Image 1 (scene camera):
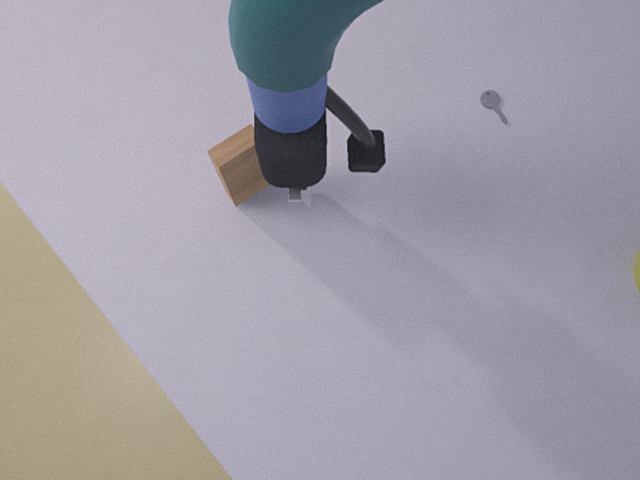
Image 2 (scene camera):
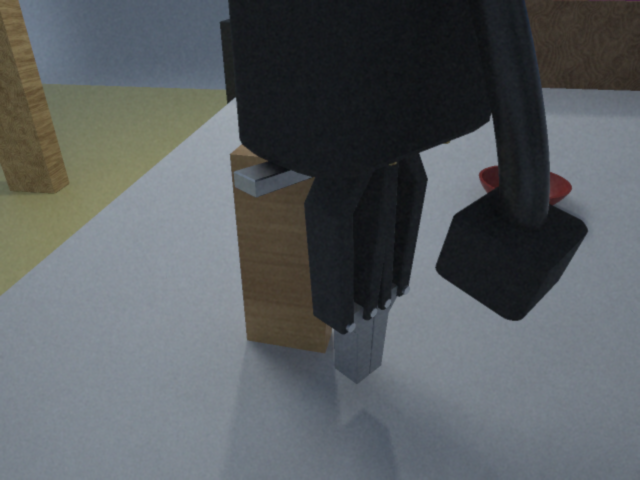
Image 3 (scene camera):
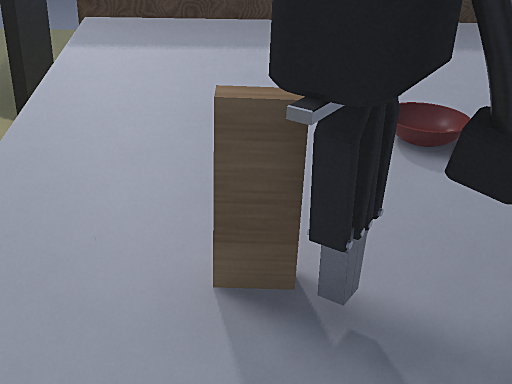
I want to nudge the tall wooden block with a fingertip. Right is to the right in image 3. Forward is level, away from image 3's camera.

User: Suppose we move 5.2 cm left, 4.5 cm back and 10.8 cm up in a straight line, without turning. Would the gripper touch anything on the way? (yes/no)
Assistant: no
